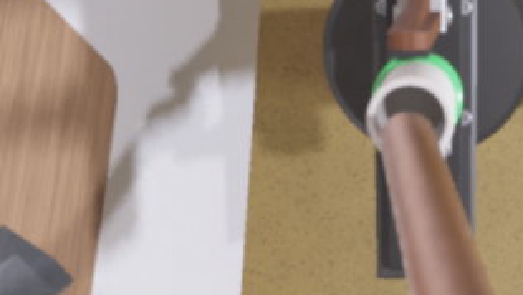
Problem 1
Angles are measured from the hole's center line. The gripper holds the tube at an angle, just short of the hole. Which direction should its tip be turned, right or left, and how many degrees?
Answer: Right, 8 degrees

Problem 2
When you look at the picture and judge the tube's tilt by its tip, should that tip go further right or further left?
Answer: The tip should go further right.

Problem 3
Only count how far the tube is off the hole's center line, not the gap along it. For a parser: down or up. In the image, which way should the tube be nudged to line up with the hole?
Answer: up

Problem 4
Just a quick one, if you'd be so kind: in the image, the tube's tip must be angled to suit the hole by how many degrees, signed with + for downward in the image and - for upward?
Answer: +8°

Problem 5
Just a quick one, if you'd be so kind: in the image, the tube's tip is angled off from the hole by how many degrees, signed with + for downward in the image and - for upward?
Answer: -8°
